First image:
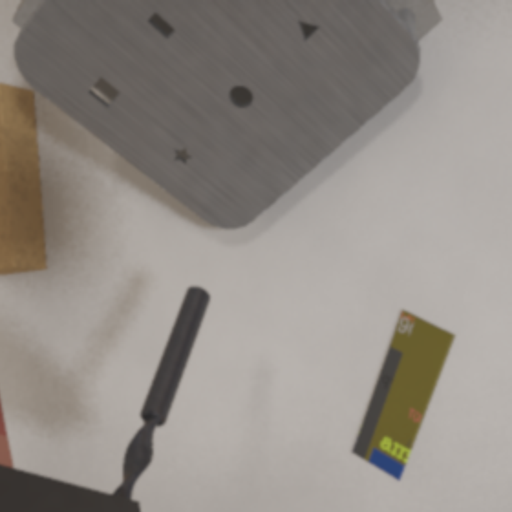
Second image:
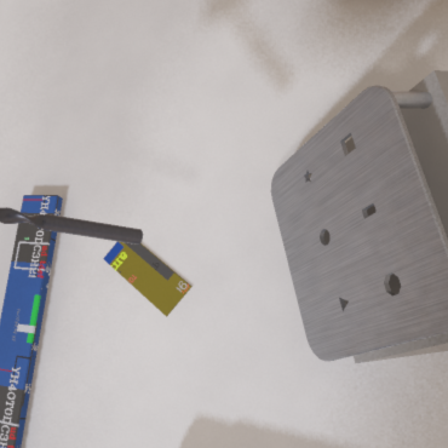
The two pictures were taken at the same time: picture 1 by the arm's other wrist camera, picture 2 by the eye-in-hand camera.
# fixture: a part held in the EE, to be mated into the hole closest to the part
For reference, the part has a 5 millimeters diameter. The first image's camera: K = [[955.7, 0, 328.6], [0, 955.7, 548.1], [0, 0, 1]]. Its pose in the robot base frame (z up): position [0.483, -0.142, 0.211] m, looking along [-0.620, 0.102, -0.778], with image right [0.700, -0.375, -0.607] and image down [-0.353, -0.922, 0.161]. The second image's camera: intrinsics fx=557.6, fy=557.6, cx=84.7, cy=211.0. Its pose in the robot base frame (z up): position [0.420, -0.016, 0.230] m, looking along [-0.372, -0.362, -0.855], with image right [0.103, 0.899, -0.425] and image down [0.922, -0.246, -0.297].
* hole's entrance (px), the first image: (241, 96)
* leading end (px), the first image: (199, 293)
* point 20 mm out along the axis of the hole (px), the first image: (231, 148)
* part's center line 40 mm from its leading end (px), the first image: (138, 457)
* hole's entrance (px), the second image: (324, 237)
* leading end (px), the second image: (141, 237)
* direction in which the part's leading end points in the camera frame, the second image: [0.97, 0.16, 0.19]
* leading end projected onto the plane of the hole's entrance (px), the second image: (323, 230)
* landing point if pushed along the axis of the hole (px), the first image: (234, 103)

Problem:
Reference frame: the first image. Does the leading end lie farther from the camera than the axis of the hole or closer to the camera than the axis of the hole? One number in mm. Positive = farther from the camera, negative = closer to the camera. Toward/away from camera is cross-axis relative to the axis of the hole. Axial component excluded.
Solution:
2.0

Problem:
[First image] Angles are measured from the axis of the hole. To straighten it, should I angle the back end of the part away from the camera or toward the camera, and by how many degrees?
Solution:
Toward the camera, 7 degrees

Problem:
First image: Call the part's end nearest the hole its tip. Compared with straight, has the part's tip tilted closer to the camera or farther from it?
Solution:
Closer to the camera.

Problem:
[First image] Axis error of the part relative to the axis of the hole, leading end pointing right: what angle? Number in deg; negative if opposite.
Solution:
8

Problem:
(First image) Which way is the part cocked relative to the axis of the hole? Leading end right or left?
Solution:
right
